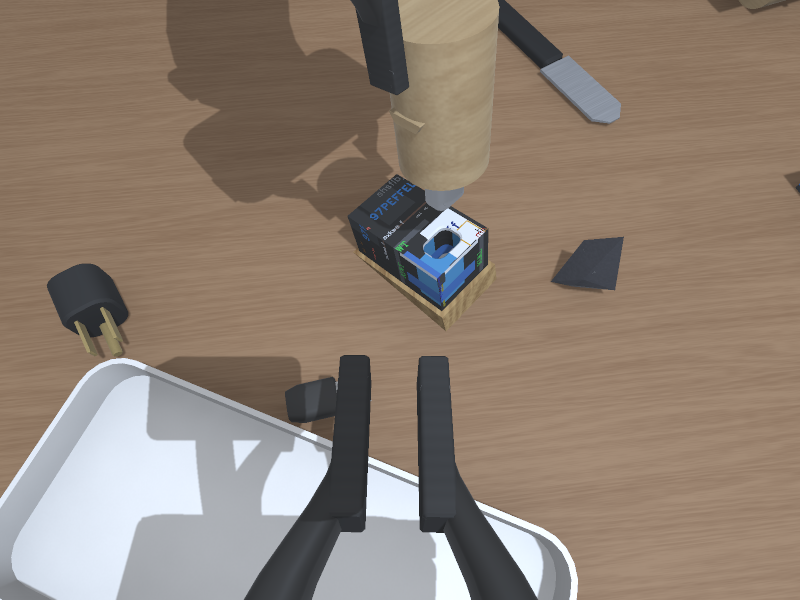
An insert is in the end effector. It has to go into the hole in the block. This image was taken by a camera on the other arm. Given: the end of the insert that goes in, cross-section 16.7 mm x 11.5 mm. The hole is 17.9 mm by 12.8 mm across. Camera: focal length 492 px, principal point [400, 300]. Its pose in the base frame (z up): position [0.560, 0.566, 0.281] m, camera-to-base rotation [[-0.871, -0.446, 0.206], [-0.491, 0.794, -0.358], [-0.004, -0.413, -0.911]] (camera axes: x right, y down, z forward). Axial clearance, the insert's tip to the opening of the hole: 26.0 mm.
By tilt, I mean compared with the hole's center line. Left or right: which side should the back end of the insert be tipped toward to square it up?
Left

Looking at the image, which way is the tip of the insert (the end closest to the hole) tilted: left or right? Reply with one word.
left

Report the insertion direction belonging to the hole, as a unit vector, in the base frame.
[-0.18, 0.04, -0.98]

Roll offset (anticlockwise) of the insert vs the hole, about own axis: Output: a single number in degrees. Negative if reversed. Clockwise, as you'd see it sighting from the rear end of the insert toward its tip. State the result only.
-0.1

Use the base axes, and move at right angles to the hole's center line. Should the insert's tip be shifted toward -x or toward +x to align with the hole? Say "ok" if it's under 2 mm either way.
ok

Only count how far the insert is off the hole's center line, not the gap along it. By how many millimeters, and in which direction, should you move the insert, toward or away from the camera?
4 mm toward the camera

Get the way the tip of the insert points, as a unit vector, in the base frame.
[-0.16, 0.08, -0.98]

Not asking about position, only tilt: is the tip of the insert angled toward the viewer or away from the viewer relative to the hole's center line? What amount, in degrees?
toward, 1.2°
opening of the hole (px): [441, 241]
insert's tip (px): [444, 196]
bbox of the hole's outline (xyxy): [422, 226, 460, 257]
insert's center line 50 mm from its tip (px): [441, 94]
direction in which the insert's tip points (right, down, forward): [0.10, 0.54, 0.83]
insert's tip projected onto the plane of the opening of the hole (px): [448, 234]
